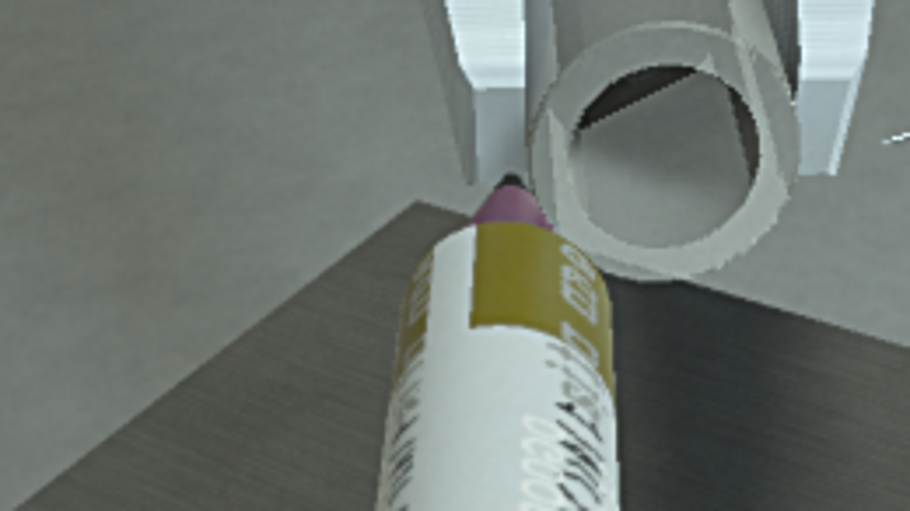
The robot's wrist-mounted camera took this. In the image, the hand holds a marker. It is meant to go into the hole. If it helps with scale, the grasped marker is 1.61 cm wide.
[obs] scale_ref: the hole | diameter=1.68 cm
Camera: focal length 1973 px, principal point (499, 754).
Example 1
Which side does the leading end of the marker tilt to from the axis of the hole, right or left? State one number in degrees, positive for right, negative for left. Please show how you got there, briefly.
Leading end at (511, 181)
30 mm back along its center line: (504, 359)
If it were straight, that would be at (519, 358)
The difference has a component of 15.0 px left
At about 13.43 px/mm, that's 15.0 / 13.43 = 1.1 mm
Its tail end leans asin(1.1 / 30) = 2° that way, so its leading end points right
Final answer: 2
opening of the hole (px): (663, 159)
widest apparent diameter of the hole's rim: 195 px
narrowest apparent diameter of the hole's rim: 179 px
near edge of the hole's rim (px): (656, 65)
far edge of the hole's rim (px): (671, 247)
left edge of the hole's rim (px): (568, 172)
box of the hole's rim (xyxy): [568, 65, 760, 247]
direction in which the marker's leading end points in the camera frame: [0.02, -0.66, 0.75]
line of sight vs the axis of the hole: 25 deg
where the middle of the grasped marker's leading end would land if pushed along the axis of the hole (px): (511, 164)
